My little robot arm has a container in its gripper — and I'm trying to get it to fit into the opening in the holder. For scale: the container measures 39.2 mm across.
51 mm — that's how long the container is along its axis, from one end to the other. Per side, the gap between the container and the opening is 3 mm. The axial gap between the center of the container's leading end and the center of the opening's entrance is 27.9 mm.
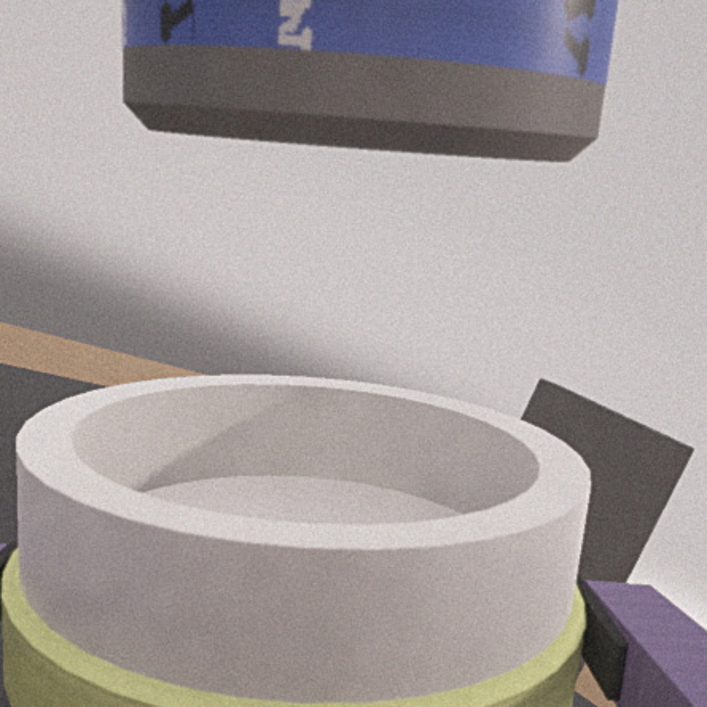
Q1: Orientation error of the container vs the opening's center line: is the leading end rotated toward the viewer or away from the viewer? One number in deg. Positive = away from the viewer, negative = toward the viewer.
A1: 1

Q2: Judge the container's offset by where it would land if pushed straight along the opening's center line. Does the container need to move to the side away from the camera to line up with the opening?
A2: Yes

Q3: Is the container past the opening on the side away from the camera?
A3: No

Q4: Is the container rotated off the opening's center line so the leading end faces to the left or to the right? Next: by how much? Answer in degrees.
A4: 0 deg

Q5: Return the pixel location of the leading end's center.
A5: [359, 145]

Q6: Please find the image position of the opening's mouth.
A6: [308, 439]

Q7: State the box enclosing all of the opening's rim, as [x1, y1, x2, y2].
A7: [71, 384, 538, 524]

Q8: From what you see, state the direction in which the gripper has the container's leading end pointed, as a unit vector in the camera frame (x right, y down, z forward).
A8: [-0.07, 0.95, 0.30]

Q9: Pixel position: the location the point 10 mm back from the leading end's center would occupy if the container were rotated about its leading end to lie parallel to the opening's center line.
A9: [369, 18]

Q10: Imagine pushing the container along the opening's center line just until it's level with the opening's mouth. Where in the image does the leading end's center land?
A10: [334, 458]

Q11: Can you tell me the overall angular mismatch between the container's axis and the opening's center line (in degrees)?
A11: 1 deg
